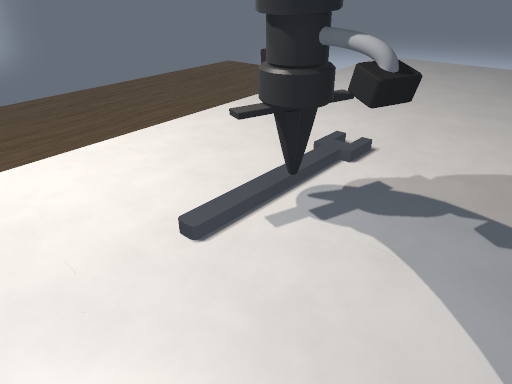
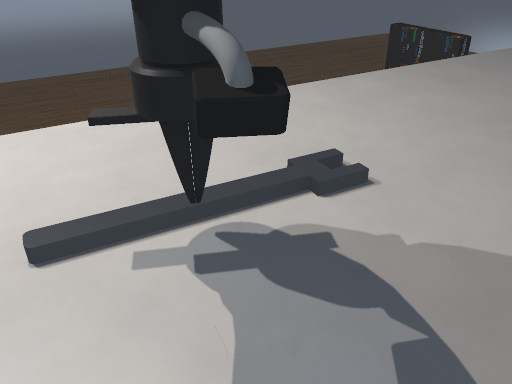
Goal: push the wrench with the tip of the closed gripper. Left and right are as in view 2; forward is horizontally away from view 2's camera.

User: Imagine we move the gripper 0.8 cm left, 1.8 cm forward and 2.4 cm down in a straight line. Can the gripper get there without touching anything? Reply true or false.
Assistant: false
